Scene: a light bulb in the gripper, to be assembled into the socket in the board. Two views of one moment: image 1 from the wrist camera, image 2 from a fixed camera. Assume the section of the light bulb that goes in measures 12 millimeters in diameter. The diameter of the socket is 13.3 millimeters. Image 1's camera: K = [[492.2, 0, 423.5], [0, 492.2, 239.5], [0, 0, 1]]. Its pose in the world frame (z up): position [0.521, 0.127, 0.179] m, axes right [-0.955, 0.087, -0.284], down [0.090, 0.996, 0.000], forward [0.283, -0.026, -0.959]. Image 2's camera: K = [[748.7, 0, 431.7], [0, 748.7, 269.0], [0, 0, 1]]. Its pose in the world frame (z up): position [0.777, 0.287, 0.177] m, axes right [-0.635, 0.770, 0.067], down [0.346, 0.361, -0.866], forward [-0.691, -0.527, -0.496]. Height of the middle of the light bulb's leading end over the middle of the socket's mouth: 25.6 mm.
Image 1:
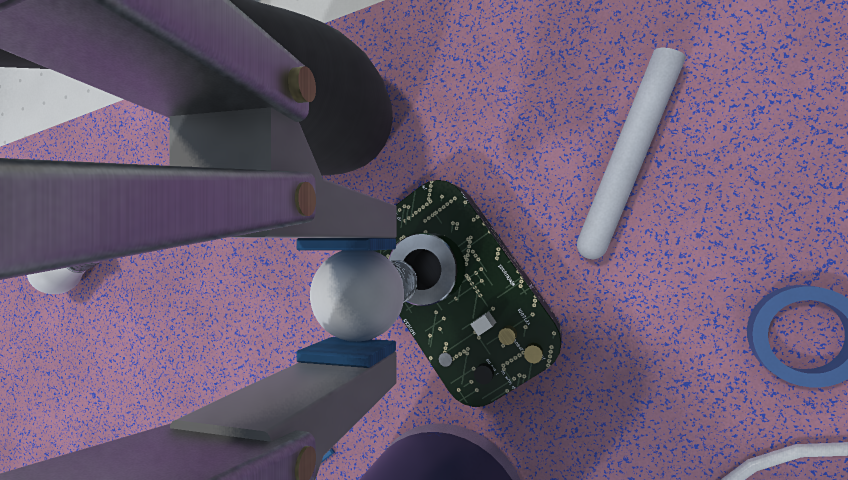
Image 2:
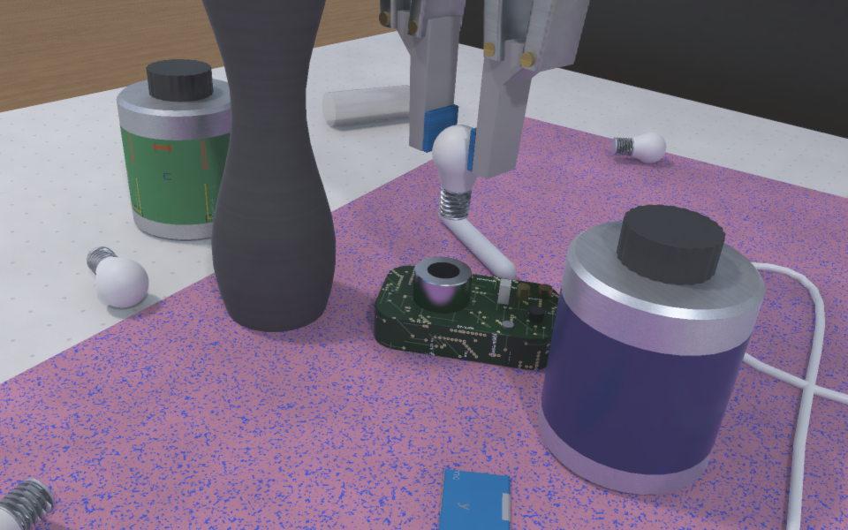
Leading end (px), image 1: [397, 281]
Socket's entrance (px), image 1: [421, 269]
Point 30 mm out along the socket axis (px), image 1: [388, 276]
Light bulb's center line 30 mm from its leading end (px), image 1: [347, 297]
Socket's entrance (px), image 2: [443, 270]
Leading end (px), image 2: [453, 213]
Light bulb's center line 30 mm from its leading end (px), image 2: [461, 140]
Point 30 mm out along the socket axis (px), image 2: [449, 202]
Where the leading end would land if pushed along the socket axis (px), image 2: [448, 271]
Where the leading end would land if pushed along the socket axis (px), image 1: [424, 275]
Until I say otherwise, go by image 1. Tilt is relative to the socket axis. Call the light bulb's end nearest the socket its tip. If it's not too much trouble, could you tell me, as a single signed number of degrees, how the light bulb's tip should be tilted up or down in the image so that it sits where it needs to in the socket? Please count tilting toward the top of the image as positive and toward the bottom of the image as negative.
-2°
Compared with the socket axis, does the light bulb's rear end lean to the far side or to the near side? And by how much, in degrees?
Far side, 1 deg
